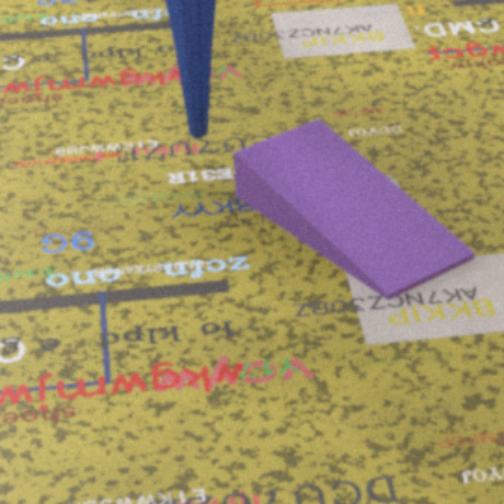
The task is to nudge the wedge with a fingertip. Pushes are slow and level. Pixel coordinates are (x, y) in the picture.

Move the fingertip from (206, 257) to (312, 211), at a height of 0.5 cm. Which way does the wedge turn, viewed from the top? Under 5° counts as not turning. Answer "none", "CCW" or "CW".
none
